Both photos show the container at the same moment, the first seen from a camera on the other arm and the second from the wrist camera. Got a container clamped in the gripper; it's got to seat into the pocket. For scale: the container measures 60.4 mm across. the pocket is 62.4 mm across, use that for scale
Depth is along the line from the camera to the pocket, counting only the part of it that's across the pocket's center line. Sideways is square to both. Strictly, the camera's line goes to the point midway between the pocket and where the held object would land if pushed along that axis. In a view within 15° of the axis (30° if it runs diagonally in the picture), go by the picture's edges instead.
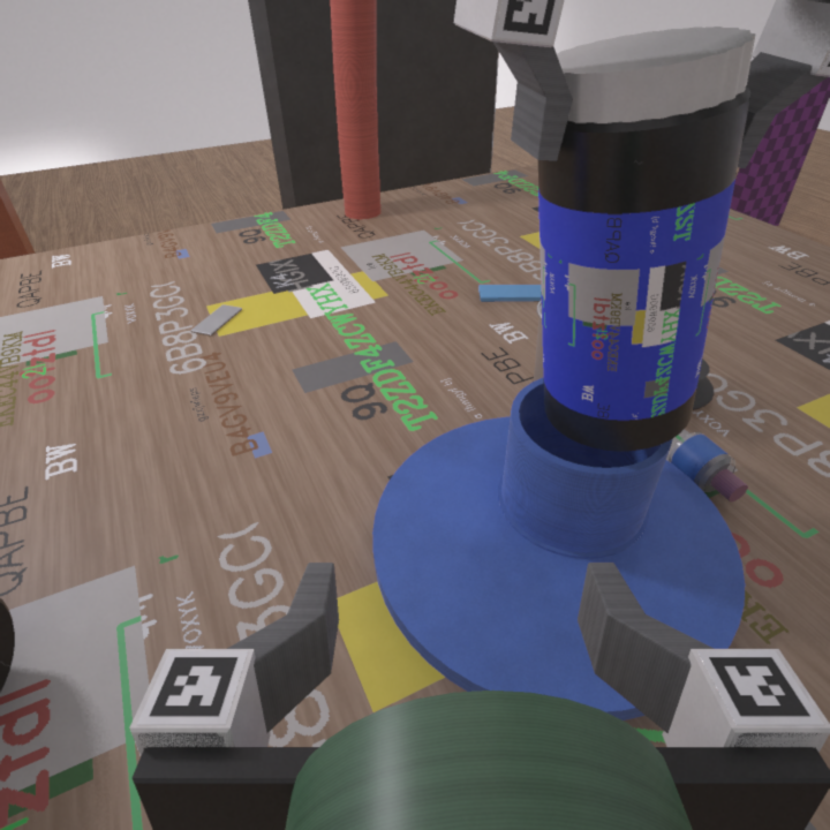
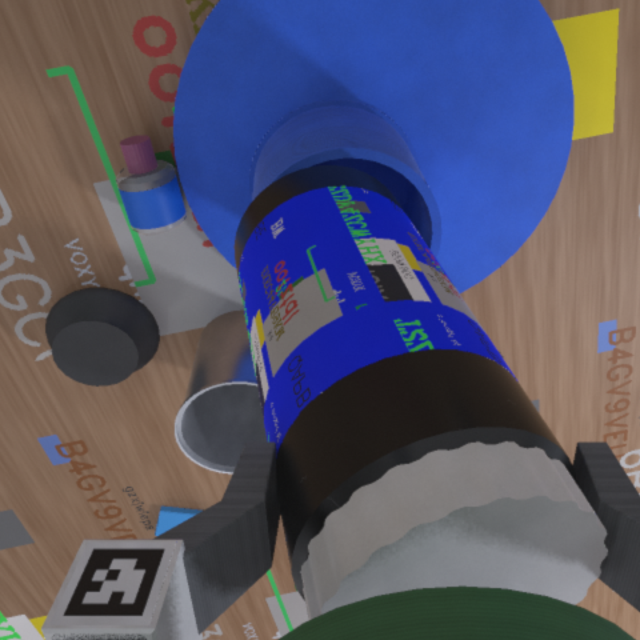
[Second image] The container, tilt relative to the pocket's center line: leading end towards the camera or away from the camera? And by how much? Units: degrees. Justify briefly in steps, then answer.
Leading end at (321, 243)
50 mm back along its center line: (356, 329)
If it were straight, that would be at (332, 324)
The difference has a component of 9.4 px away from the camera
At about 2.86 px/mm, that's 9.4 / 2.86 = 3.3 mm
Its back end leans asin(3.3 / 50) = 4° that way, so its leading end points towards the camera
So: towards, 4°
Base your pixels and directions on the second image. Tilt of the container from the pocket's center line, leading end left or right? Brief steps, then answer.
Leading end at (321, 243)
50 mm back along its center line: (356, 329)
If it were straight, that would be at (332, 324)
The difference has a component of 22.8 px right
At about 3.51 px/mm, that's 22.8 / 3.51 = 6.5 mm
Its back end leans asin(6.5 / 50) = 7° that way, so its leading end points left
So: left
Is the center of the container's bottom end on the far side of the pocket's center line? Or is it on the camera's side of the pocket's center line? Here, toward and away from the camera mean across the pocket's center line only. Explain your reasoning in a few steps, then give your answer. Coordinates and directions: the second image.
The second image: leading end at (321, 243), pocket at (347, 240)
The first image: leading end at (615, 407), pocket at (590, 418)
Let g be the gap along the axis, d the offset away from the second image's camera, and s the offset to the right in the second image
s ≈ -9.4 mm
In the second image it looks -0.9 mm out along the axis: 0.47 g + 0.88 d + 0.04 s = -0.9
In the first image it looks 7.0 mm out along the axis: 0.79 g + 0.44 d - 0.44 s = 7.0
Solving: g = 5.6 mm, d = -3.6 mm
So: camera's side
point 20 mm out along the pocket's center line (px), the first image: (598, 381)
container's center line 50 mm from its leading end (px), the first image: (622, 305)
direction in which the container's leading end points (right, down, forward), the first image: [0.16, 0.76, 0.63]
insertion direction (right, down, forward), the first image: [0.02, 0.77, 0.64]
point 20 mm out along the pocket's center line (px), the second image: (353, 267)
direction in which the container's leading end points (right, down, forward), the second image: [-0.26, -0.54, 0.80]
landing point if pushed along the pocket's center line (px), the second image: (320, 235)
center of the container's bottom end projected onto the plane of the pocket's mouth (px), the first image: (612, 417)
